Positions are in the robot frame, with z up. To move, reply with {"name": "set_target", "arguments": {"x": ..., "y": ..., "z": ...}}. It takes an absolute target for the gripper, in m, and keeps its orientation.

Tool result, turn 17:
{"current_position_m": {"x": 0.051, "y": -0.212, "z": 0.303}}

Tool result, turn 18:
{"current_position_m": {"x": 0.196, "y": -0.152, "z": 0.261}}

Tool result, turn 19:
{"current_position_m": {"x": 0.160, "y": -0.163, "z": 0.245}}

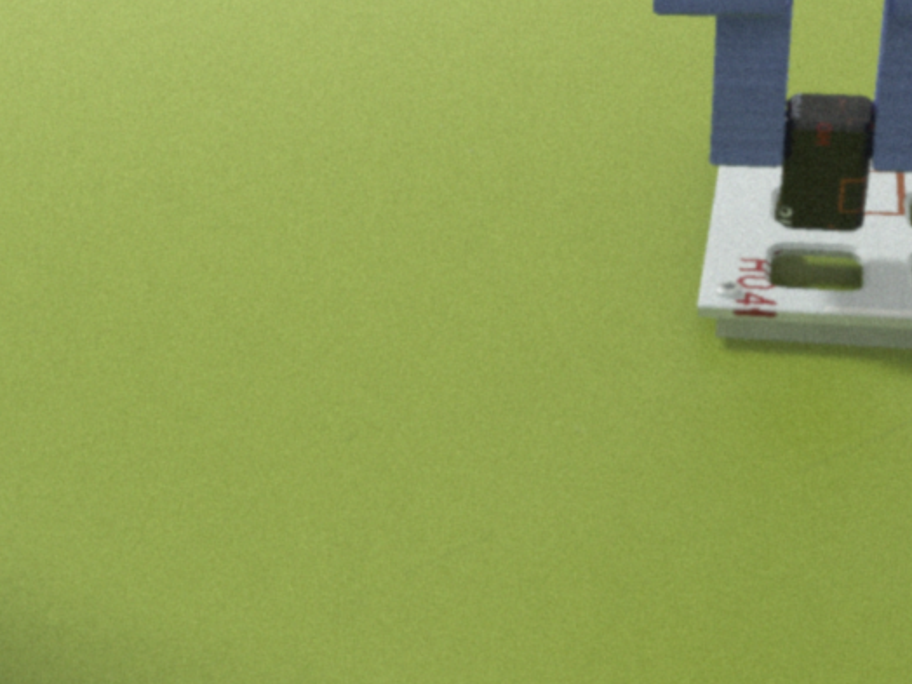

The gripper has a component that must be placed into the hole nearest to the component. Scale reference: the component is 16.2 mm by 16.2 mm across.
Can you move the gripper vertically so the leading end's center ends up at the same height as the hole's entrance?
{"name": "set_target", "arguments": {"x": 0.160, "y": -0.163, "z": 0.234}}
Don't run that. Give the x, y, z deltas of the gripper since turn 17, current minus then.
{"x": 0.109, "y": 0.049, "z": -0.058}
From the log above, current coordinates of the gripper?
{"x": 0.160, "y": -0.163, "z": 0.245}
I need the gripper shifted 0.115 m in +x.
{"name": "set_target", "arguments": {"x": 0.275, "y": -0.163, "z": 0.245}}
